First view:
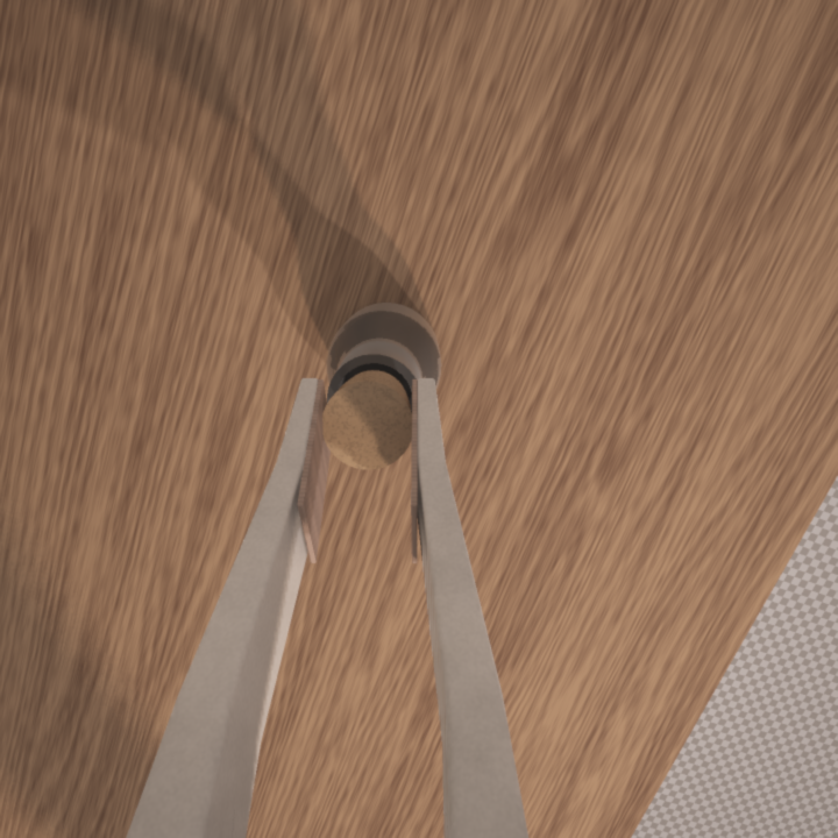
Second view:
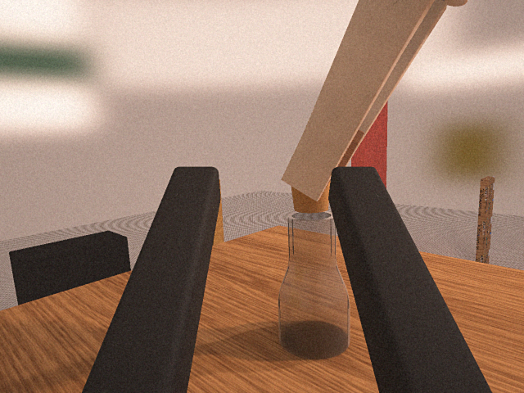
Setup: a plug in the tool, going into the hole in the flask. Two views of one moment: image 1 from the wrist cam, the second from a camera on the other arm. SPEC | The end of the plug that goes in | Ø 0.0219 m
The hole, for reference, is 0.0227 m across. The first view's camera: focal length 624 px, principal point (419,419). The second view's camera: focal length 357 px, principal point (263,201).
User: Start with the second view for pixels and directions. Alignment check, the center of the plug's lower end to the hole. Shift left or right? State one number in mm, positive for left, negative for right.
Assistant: -0.1

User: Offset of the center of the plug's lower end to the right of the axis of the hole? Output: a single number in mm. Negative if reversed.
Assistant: -0.1

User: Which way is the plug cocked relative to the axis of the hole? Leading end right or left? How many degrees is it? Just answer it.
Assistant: 0°

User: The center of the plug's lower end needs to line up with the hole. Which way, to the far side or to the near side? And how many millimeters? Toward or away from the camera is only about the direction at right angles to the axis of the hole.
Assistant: Near side, 0.2 mm

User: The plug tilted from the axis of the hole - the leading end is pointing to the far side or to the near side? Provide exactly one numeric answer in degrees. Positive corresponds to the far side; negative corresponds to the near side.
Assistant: 0
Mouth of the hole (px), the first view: (374,401)
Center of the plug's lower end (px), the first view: (374,403)
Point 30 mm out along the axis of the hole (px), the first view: (365,430)
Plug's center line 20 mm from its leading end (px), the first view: (368,422)
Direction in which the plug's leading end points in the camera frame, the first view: [0.00, -0.27, 0.96]
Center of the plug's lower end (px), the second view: (311,209)
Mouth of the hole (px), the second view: (311,215)
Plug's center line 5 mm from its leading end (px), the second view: (310,201)
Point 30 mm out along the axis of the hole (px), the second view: (310,163)
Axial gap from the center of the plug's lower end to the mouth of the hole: 3.4 mm
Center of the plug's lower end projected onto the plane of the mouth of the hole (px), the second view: (311,215)
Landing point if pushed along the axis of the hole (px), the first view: (374,400)
